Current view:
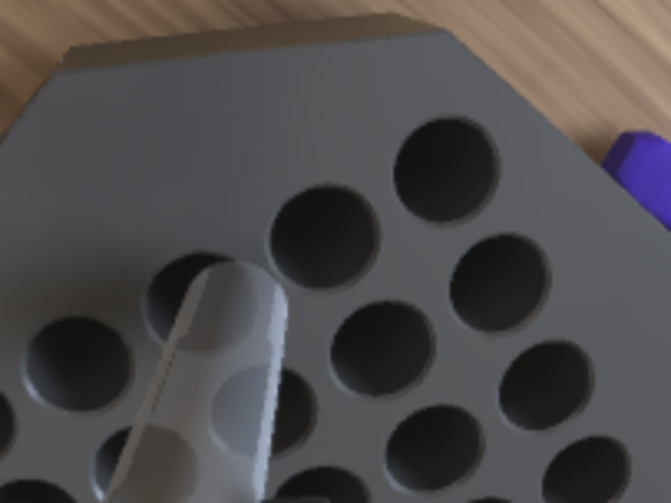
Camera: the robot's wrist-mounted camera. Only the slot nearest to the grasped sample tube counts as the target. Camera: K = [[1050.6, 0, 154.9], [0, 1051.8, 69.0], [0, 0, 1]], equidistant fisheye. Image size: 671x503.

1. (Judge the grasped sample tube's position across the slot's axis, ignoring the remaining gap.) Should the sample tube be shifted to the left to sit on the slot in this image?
Yes
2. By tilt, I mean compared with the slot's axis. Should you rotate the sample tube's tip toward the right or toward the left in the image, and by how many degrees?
Toward the left, 10°
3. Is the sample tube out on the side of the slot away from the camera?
No
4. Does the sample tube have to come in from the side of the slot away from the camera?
No
